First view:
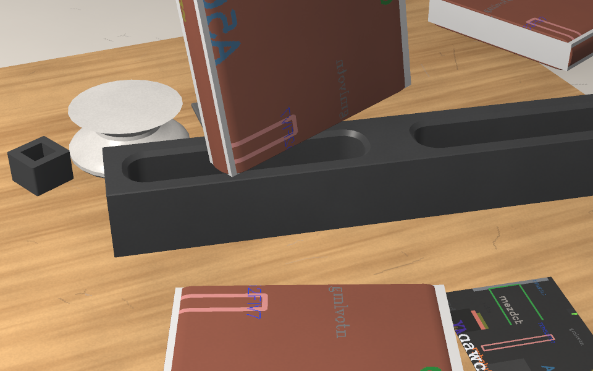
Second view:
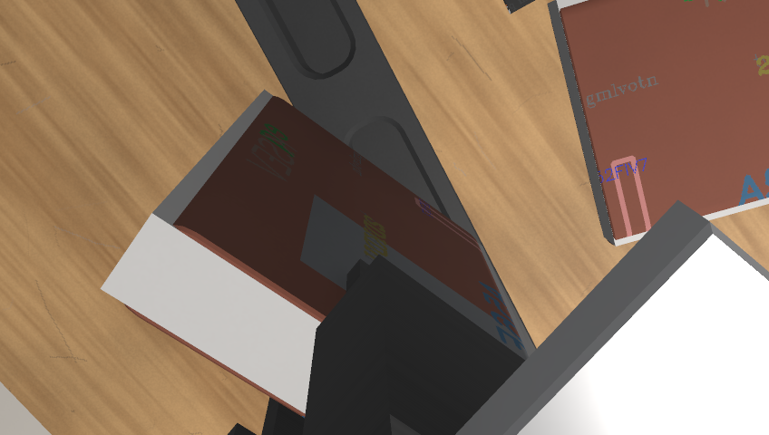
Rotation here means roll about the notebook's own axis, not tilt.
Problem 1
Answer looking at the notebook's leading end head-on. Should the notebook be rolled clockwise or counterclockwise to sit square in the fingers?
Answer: counterclockwise
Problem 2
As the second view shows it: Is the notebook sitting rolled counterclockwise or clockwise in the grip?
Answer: counterclockwise
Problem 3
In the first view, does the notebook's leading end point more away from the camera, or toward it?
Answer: away
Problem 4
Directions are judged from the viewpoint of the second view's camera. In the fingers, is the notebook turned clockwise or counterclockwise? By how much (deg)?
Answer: counterclockwise, 2°
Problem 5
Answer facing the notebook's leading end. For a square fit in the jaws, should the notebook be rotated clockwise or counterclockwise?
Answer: counterclockwise
